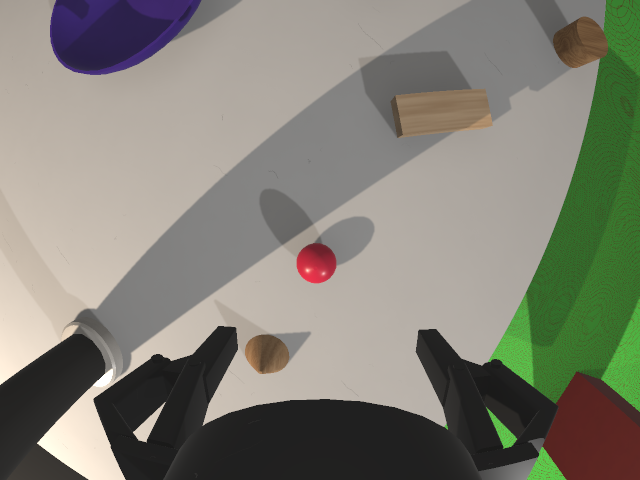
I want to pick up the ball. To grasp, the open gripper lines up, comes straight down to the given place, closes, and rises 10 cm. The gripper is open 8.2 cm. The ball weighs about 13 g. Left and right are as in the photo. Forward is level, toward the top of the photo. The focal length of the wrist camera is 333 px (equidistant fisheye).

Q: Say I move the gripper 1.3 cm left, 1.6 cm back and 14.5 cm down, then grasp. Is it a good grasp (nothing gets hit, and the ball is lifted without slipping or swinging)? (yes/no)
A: no
